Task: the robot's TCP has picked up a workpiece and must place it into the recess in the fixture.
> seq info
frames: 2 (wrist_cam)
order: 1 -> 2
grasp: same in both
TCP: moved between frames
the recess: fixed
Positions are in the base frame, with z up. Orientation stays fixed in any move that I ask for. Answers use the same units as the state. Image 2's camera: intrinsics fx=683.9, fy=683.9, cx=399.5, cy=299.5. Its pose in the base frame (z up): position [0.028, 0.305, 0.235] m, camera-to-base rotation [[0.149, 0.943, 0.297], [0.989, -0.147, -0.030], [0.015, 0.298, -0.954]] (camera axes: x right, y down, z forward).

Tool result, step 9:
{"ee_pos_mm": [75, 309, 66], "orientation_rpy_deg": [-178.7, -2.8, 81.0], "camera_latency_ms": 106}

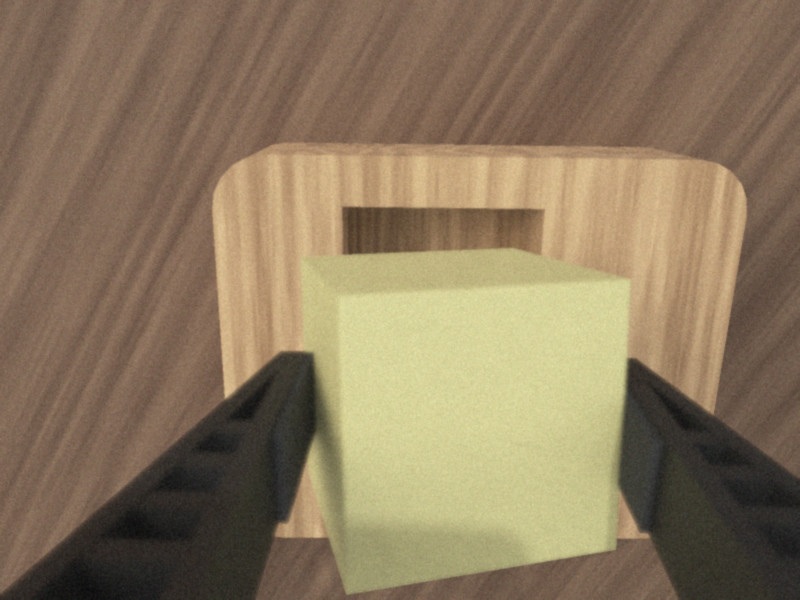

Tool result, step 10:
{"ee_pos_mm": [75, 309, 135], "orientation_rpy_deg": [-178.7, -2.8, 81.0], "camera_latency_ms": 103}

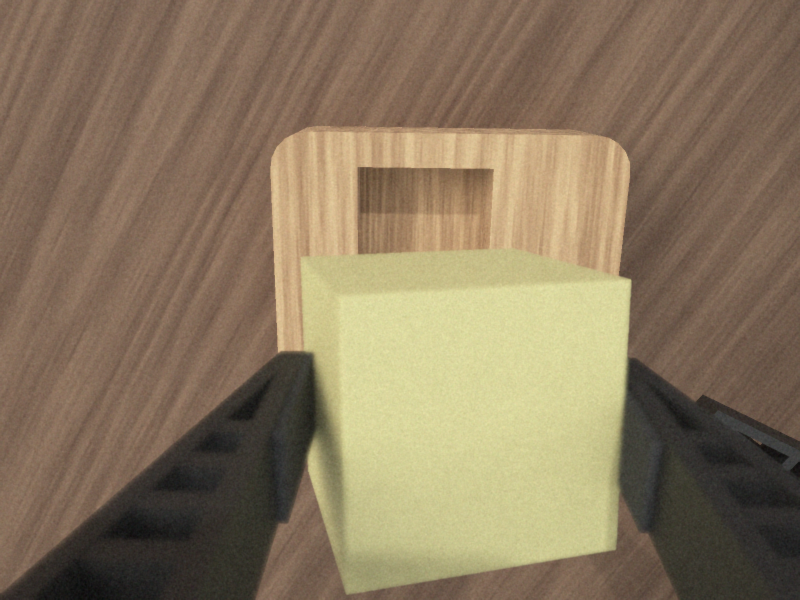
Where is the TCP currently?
[75, 309, 135]
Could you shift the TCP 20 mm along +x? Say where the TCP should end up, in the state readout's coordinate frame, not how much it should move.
[95, 309, 135]
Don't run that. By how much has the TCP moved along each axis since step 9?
[0, 0, 69]
